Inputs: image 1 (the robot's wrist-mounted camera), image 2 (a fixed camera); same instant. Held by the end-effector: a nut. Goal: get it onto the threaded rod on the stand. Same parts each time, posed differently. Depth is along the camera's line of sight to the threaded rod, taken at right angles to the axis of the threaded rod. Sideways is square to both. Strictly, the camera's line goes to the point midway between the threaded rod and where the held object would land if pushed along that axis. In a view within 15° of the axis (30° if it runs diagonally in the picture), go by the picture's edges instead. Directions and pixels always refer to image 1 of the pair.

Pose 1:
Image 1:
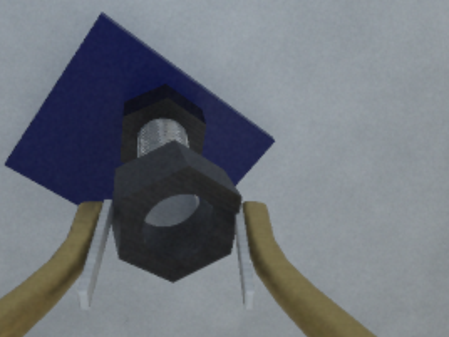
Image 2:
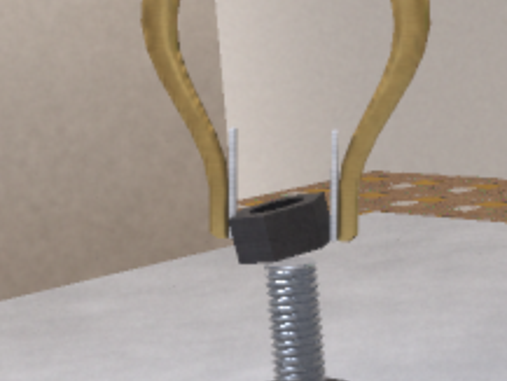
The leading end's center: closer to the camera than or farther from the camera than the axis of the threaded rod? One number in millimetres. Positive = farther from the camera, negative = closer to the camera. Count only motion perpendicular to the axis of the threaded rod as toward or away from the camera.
-6.4

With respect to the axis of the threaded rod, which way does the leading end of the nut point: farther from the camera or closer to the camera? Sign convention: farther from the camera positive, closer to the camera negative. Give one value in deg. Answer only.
0.0

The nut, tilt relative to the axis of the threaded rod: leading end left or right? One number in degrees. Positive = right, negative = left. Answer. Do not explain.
-9.3

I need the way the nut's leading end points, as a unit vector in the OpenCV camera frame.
[-0.25, -0.49, 0.83]

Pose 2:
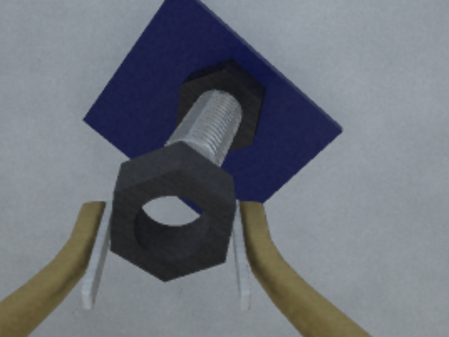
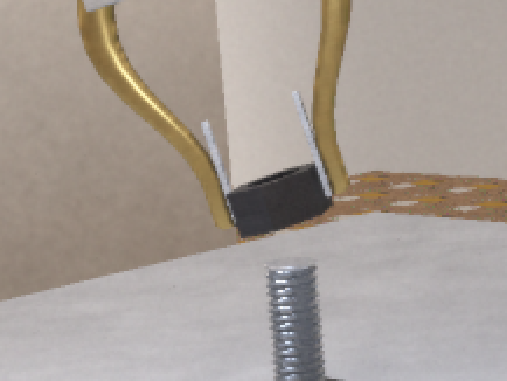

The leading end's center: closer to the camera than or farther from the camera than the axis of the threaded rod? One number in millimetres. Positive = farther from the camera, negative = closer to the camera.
2.4

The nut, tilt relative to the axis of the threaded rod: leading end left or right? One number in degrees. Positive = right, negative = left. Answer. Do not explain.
-12.7

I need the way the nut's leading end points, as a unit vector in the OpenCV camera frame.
[0.00, -0.52, 0.85]
